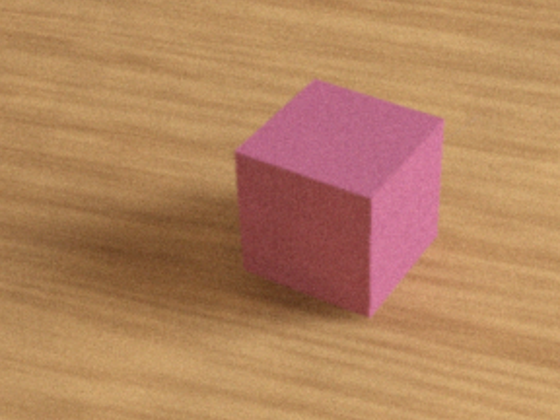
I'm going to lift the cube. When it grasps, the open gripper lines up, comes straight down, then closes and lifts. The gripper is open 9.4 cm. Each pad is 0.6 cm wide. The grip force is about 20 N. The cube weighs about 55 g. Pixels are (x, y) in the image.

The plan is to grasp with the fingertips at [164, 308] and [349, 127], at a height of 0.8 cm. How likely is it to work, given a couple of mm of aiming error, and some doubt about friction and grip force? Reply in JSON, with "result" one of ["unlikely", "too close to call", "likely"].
{"result": "too close to call"}
